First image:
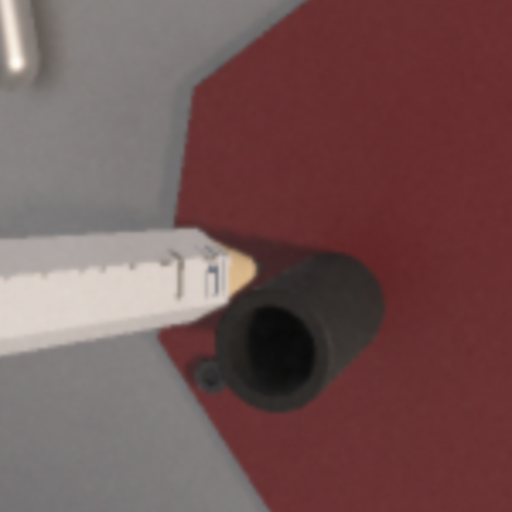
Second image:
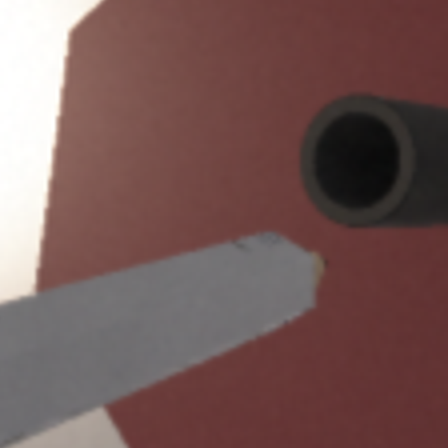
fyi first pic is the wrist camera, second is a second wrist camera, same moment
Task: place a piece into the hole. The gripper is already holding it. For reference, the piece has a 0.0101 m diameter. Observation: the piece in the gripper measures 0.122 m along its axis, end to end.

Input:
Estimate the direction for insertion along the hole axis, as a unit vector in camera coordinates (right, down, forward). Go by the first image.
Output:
[0.32, 0.02, 0.95]
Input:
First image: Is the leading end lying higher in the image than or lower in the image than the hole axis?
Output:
higher
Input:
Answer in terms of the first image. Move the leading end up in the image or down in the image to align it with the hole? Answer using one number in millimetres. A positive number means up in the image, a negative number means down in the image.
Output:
-11.6
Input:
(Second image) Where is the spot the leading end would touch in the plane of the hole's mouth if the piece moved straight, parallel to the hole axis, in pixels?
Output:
[352, 261]
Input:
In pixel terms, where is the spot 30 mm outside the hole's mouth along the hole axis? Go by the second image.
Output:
[205, 149]
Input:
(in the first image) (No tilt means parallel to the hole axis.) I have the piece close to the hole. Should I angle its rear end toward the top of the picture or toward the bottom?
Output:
Bottom
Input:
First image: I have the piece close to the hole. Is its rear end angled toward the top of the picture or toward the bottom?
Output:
Top
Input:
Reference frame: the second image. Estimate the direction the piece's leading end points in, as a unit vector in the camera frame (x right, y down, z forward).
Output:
[0.14, -0.07, 0.99]
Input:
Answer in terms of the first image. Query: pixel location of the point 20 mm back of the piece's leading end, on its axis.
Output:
[171, 277]
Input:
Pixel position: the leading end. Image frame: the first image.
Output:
[258, 267]
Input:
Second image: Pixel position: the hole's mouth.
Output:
[356, 160]
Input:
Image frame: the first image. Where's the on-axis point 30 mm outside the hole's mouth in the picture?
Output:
[189, 415]
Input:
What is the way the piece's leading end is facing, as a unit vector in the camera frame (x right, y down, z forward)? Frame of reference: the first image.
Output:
[0.49, 0.10, 0.86]
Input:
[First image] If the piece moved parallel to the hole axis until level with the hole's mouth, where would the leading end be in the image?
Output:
[275, 258]
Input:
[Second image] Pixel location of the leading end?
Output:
[322, 262]
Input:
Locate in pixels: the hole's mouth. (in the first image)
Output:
[271, 351]
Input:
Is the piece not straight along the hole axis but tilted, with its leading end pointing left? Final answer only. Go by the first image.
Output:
no
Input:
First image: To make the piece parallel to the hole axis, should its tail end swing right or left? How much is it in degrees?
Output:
11 deg right
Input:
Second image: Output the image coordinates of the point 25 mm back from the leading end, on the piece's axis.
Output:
[235, 293]
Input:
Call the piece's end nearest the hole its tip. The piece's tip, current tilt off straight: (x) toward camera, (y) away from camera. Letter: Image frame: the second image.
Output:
y
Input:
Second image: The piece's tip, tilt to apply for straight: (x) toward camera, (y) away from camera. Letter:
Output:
x
